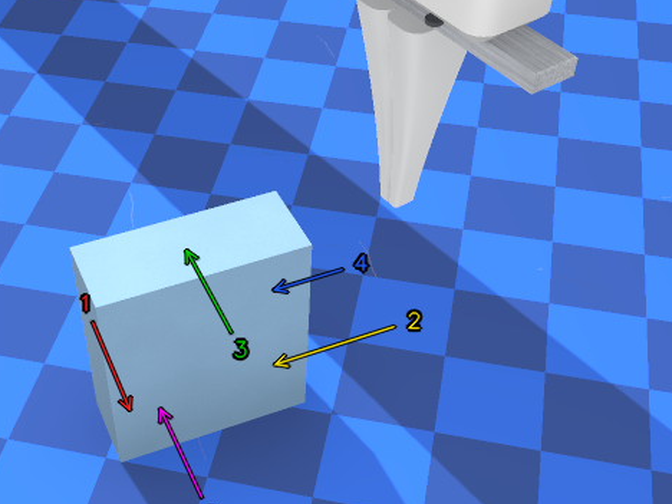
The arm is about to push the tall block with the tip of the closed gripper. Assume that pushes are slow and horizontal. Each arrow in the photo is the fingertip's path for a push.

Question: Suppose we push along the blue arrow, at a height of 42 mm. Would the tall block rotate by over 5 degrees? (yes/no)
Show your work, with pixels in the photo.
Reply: The push goes from [342, 269] to [274, 289].
In the photo, it goes mostly left.
The center of mass is at [195, 330]. Projected to the push's height, it's at [194, 314].
The push's line passes through the center of mass.
Pushing left, through the center of mass, slides it with almost no turn.
Answer: no
